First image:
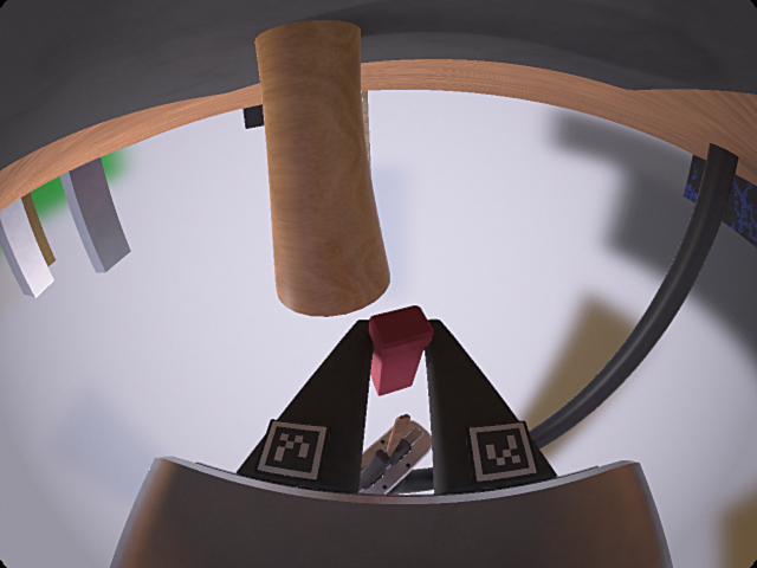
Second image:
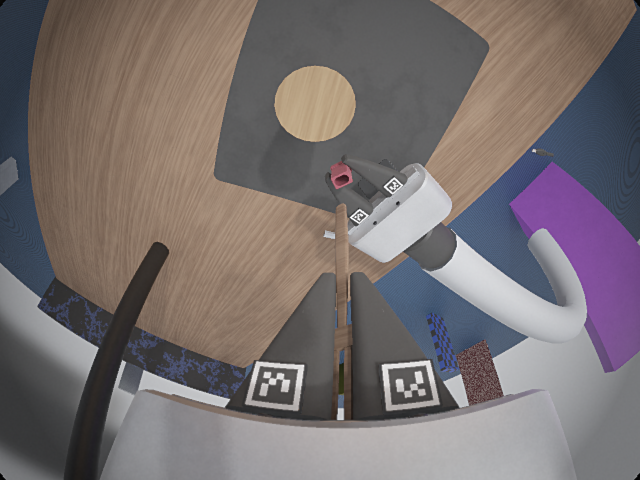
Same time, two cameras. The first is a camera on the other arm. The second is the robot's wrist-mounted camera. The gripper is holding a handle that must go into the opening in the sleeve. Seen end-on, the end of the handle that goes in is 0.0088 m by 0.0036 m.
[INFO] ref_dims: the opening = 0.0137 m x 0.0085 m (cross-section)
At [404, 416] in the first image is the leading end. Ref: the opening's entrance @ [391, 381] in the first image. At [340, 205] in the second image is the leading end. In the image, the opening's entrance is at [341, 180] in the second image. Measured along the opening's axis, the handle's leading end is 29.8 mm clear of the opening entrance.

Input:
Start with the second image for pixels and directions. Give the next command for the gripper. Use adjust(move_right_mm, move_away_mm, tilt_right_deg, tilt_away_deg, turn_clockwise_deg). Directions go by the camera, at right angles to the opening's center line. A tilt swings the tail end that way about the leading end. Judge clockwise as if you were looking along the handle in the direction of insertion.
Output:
adjust(1.5, -11.7, 0, 0, 1)
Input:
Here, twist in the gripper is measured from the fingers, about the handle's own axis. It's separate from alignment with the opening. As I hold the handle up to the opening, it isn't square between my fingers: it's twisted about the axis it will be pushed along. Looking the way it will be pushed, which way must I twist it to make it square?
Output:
Clockwise
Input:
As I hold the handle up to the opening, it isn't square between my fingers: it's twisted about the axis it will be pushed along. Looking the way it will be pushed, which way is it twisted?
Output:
Counterclockwise
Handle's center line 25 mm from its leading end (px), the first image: [399, 429]
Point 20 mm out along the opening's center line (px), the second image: [342, 187]
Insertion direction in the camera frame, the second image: [0.07, -0.51, 0.86]
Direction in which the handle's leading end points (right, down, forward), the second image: [0.07, -0.51, 0.86]
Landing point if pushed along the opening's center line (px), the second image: [340, 192]
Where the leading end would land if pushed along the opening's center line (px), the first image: [411, 395]
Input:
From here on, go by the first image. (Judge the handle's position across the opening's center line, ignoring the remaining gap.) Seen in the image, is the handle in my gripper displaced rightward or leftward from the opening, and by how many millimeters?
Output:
Rightward, 10.9 mm
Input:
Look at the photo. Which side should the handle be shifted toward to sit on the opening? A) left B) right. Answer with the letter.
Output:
A
